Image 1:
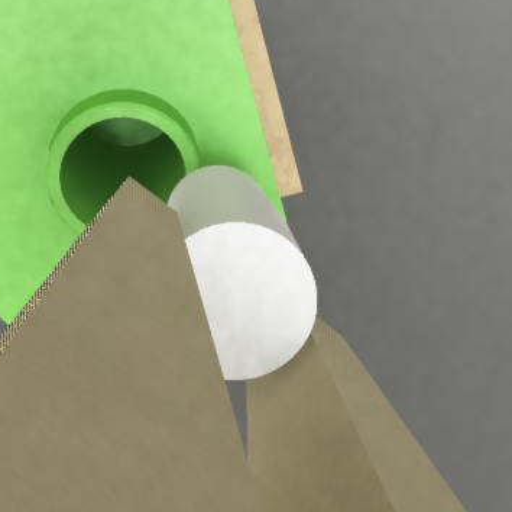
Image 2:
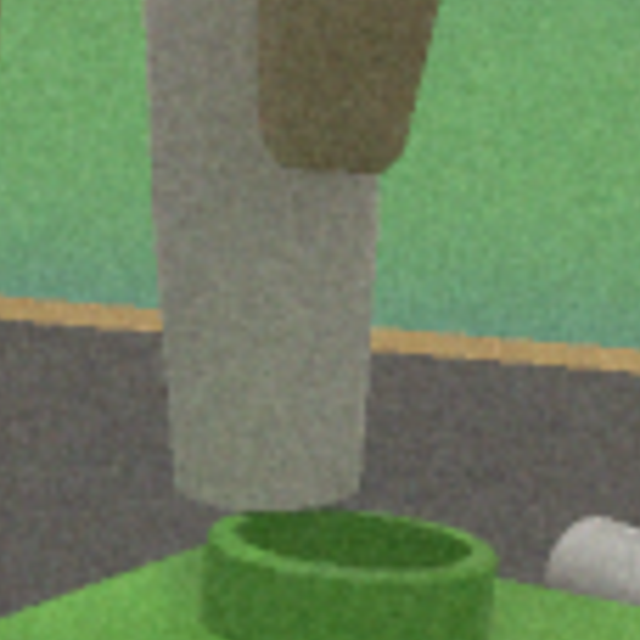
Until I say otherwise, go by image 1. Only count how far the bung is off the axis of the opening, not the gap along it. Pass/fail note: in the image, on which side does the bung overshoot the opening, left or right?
Right

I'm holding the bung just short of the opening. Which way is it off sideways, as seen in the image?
Right.

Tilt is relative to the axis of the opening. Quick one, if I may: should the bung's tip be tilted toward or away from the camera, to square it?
Toward

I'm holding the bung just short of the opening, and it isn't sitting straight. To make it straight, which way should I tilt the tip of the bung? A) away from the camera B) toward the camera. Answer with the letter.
B

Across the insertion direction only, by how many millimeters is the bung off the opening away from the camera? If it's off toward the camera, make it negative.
+5.0 mm

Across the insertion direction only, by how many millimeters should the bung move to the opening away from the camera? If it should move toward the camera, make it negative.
-5.0 mm

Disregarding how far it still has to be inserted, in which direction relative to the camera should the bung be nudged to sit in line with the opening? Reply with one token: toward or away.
toward
